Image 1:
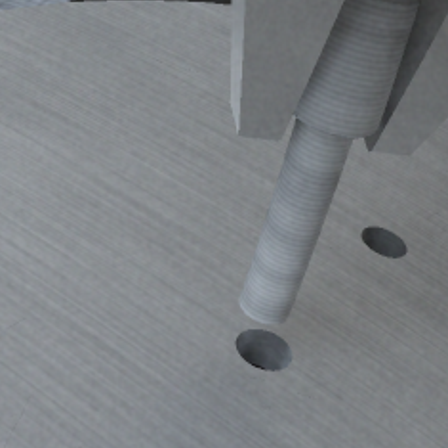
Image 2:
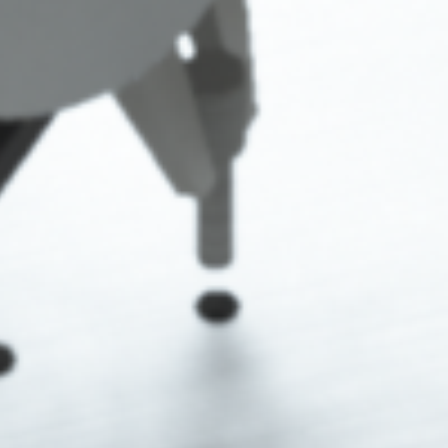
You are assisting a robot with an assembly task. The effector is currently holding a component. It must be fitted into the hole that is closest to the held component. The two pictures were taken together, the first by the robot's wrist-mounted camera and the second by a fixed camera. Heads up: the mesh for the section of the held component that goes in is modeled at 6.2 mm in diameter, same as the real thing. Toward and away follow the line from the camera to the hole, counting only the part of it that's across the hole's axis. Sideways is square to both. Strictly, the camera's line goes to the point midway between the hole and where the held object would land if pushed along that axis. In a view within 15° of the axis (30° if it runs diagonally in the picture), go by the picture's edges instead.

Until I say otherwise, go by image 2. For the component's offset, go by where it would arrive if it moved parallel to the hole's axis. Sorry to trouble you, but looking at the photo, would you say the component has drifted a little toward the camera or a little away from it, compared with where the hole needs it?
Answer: away

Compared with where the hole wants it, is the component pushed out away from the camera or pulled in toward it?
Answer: Pushed out
